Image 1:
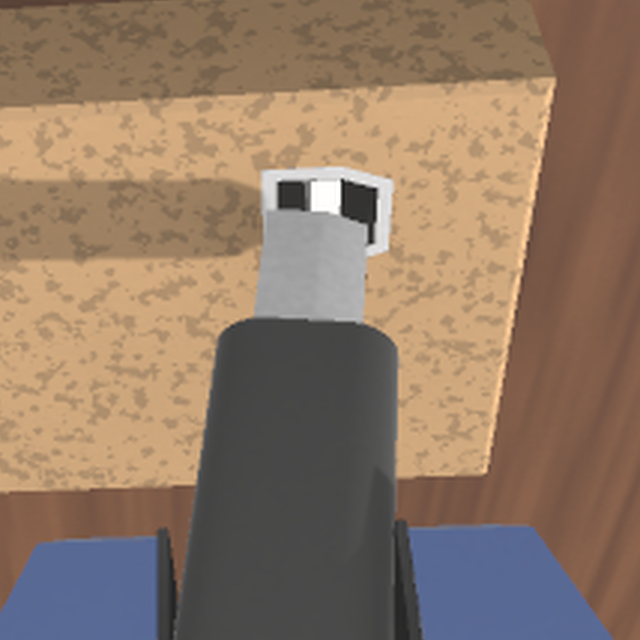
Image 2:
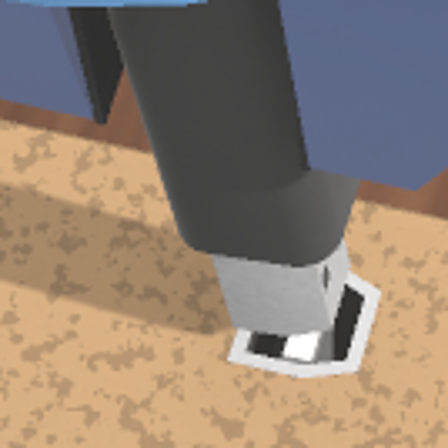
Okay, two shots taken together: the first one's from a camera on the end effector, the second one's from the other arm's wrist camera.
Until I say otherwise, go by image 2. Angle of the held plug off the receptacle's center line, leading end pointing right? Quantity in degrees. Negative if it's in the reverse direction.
8
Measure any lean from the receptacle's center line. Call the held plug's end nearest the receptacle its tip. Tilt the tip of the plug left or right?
Left
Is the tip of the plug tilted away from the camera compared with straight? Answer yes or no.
no
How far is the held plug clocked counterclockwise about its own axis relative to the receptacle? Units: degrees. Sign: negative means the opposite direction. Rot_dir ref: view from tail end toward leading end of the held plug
0
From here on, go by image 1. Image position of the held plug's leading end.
(316, 248)
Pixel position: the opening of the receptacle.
(326, 218)
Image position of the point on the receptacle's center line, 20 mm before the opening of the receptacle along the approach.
(352, 423)
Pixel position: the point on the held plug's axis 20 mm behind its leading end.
(298, 463)
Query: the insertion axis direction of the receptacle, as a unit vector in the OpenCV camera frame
[0.01, -0.71, 0.70]
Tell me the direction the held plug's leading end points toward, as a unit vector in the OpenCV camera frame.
[0.15, -0.72, 0.68]
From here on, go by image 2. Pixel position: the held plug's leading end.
(294, 292)
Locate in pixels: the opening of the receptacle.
(307, 317)
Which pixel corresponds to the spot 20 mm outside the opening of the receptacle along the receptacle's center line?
(306, 170)
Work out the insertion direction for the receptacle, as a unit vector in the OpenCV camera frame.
[-0.01, 0.44, 0.90]
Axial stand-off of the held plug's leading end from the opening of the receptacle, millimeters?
3.2 mm
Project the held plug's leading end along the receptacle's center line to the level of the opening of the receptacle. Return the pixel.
(295, 314)
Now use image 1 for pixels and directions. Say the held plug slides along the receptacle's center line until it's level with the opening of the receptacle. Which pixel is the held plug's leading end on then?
(313, 219)
